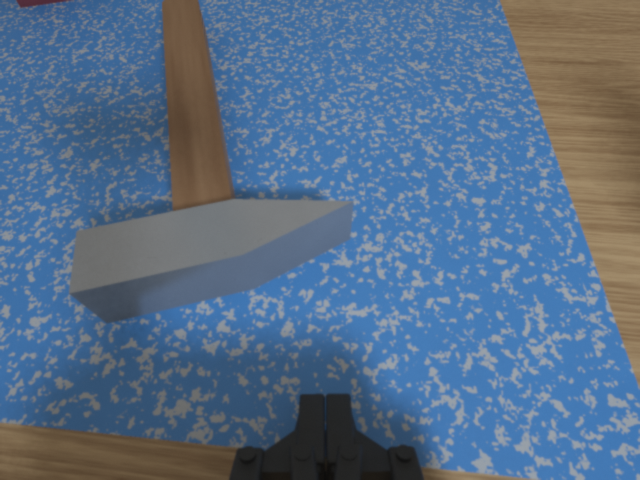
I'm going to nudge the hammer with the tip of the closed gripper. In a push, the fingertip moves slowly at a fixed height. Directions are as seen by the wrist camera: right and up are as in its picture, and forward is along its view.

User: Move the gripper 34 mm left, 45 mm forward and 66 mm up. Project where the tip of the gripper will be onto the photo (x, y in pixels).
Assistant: (250, 221)

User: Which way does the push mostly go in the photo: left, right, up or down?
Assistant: up

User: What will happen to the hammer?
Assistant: It slides, and turns counterclockwise by about 30° (seen from above).
